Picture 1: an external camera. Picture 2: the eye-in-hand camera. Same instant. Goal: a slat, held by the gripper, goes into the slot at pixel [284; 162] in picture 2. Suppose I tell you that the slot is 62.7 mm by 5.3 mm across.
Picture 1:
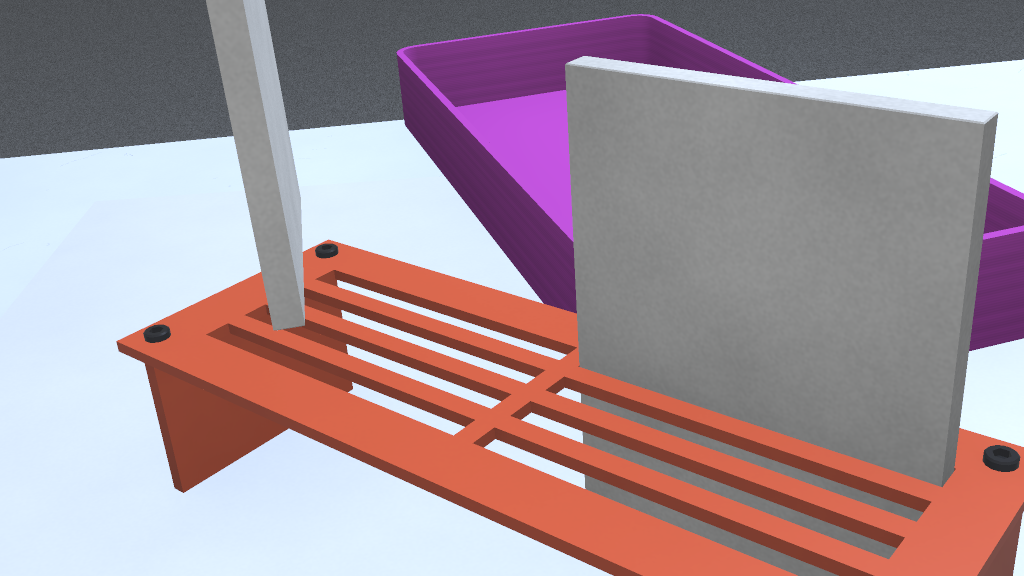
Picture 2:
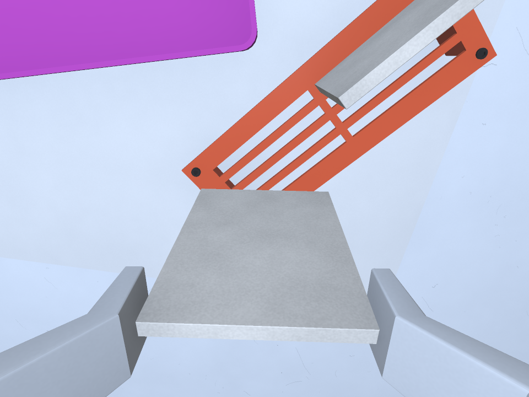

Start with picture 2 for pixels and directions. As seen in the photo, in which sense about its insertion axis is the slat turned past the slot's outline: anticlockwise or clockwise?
clockwise
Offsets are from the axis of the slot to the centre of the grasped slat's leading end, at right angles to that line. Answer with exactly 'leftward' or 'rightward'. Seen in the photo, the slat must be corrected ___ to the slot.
rightward
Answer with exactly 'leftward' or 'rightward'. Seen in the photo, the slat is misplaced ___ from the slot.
leftward
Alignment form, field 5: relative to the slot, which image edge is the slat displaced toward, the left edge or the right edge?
Left edge
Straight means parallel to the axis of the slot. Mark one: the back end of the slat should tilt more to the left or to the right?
right
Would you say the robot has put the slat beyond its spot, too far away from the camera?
Yes
